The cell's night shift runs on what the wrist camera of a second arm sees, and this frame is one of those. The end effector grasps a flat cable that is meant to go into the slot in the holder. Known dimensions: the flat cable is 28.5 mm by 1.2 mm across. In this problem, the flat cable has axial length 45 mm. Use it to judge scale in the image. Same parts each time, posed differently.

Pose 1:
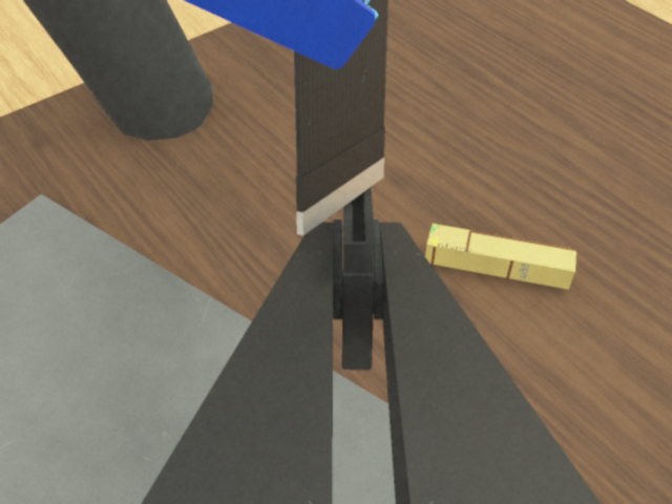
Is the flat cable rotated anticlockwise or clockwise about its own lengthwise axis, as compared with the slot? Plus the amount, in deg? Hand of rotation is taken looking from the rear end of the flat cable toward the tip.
29° clockwise
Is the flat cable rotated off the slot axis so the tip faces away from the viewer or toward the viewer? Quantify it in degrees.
2° away
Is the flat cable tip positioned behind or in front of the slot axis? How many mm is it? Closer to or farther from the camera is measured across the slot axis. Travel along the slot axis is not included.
1 mm in front
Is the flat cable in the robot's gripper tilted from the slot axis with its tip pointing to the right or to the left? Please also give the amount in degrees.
0°
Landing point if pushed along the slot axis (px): (343, 207)

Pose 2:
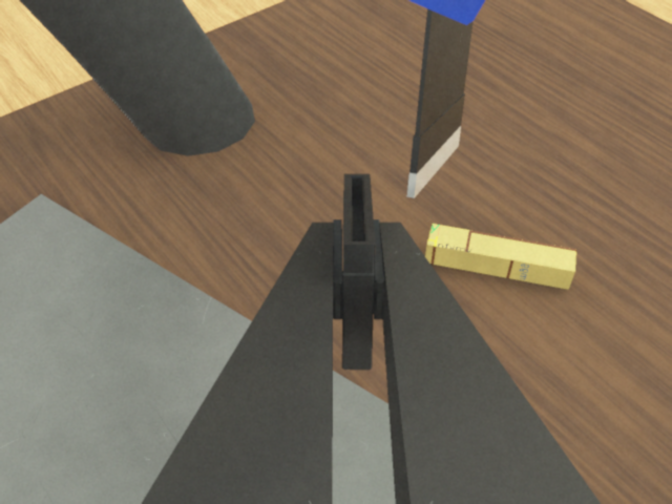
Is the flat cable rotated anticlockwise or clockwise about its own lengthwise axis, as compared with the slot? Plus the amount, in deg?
21° clockwise
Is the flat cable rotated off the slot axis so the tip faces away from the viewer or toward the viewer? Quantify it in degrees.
1° away
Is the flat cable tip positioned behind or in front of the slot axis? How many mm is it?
1 mm behind
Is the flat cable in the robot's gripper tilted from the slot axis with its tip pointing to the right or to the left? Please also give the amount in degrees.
3° left
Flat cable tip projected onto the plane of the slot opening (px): (432, 205)

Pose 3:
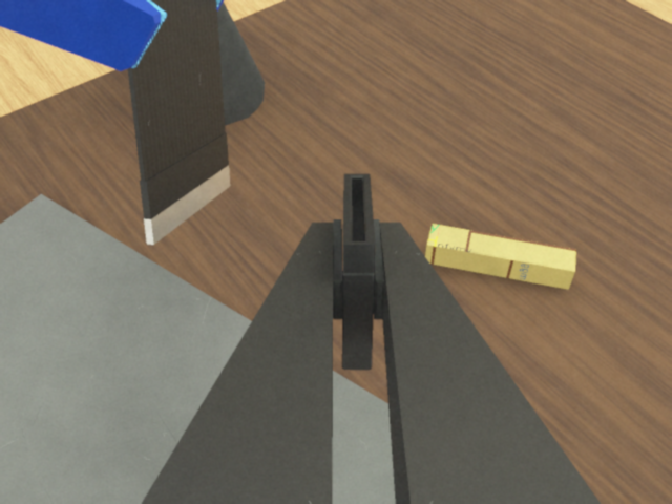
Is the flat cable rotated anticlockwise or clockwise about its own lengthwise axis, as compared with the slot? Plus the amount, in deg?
15° clockwise
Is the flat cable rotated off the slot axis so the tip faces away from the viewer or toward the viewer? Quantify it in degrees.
2° toward
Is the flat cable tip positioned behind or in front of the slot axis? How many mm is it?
4 mm in front
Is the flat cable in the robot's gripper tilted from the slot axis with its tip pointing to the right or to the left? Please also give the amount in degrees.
0°
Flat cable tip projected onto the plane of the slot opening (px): (193, 220)

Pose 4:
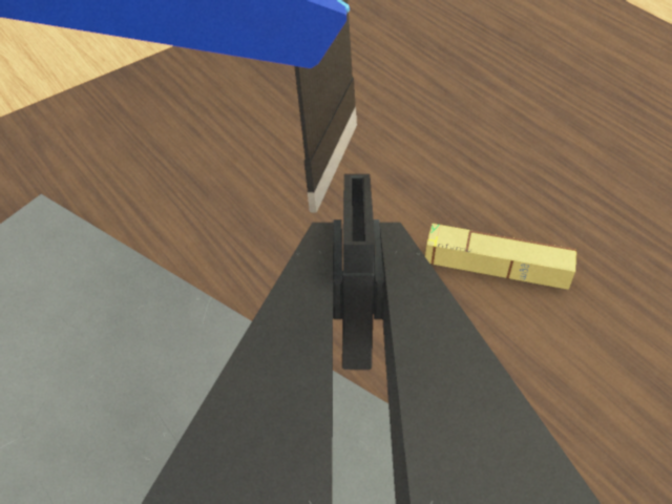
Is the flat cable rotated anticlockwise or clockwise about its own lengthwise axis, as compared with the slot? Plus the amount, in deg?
14° clockwise
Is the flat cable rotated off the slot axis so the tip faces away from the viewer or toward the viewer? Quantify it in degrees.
14° away
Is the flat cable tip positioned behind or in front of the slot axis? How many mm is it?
5 mm behind
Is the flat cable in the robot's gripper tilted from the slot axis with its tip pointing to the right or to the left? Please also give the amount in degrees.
4° right
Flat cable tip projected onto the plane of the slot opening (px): (335, 194)

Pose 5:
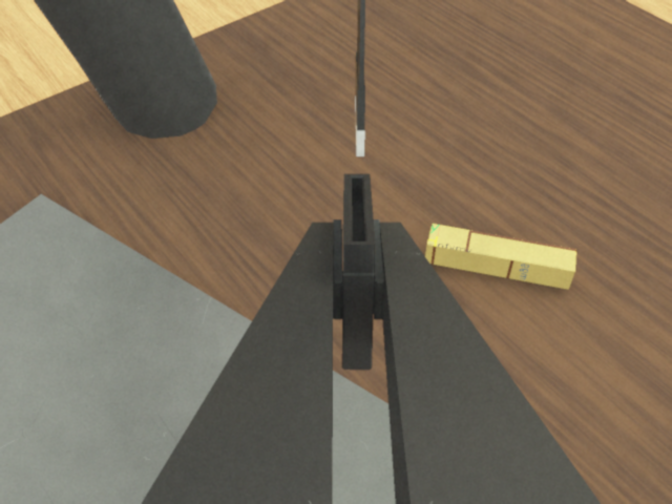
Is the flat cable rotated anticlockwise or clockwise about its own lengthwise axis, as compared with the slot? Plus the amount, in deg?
0°
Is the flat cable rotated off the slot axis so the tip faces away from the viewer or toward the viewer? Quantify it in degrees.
0°
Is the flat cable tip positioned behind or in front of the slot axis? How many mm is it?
0 mm
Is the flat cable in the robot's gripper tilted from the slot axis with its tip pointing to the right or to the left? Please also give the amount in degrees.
0°
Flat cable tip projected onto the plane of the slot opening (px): (357, 205)

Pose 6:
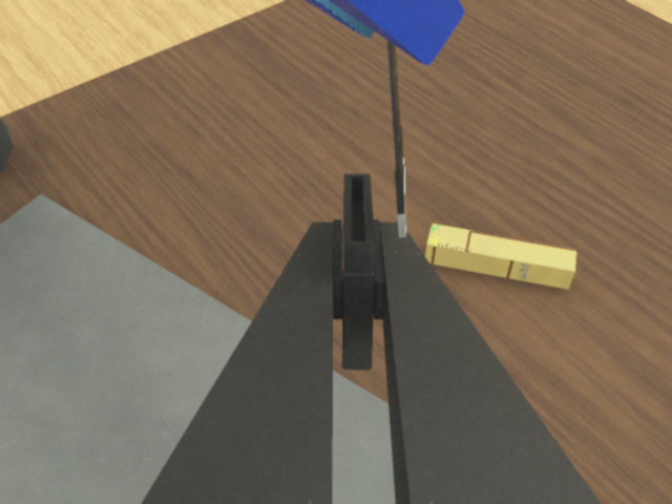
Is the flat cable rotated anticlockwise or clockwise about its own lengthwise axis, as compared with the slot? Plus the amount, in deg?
4° clockwise
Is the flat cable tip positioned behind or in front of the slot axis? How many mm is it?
1 mm behind
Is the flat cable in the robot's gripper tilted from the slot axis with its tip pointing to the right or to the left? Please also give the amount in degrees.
6° right
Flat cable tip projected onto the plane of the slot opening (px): (402, 204)

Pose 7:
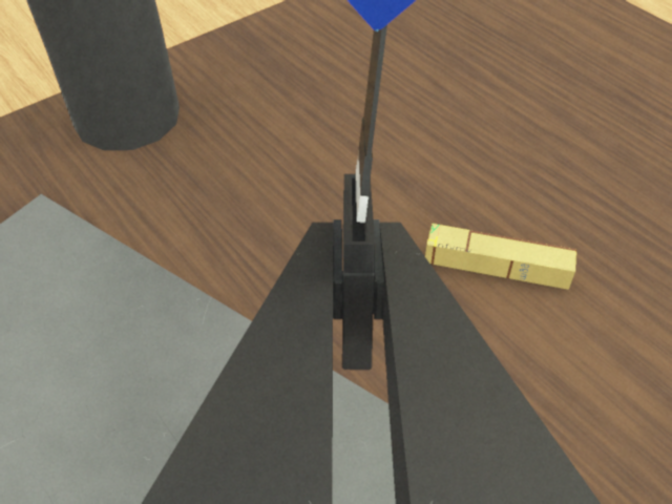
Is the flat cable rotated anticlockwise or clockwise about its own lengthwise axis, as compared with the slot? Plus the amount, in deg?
0°
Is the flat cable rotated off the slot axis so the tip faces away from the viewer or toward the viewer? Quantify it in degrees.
5° toward
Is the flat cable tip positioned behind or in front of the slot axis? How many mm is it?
5 mm in front
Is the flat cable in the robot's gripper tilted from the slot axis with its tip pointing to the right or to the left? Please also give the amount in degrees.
6° left
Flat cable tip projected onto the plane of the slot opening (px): (359, 216)

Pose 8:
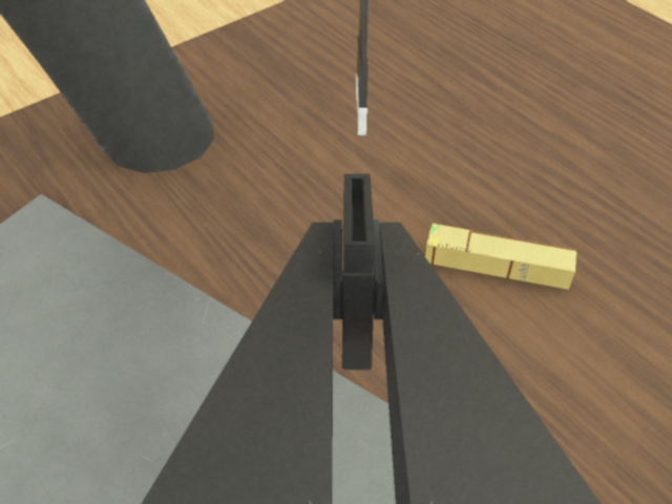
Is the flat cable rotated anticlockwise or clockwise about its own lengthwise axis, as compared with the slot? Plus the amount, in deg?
0°
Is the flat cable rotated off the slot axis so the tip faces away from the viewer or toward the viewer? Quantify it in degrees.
1° toward
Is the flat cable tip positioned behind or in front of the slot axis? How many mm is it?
0 mm
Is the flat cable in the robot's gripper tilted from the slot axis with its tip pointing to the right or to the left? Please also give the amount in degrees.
1° left
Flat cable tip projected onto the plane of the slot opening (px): (359, 205)
